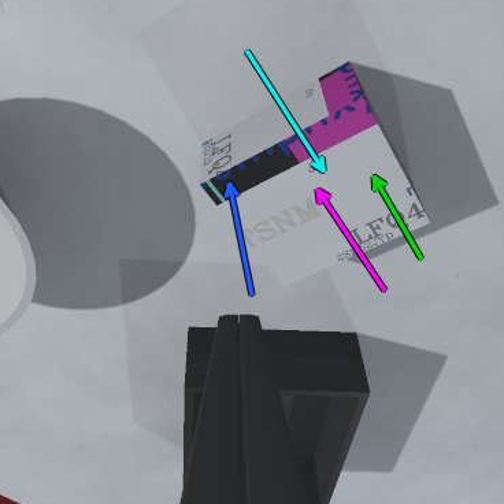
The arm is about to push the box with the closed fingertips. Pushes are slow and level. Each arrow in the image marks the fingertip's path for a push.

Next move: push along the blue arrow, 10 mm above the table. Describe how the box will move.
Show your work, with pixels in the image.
The push goes from [251, 294] to [229, 184].
In the image, it goes mostly up.
The center of mass is at [313, 182]. Projected to the push's height, it's at [312, 177].
The push's line passes left of the center of mass.
Pushing up, left of the center of mass, turns it clockwise.
Answer: It slides, and turns clockwise by about 15° (seen from above).
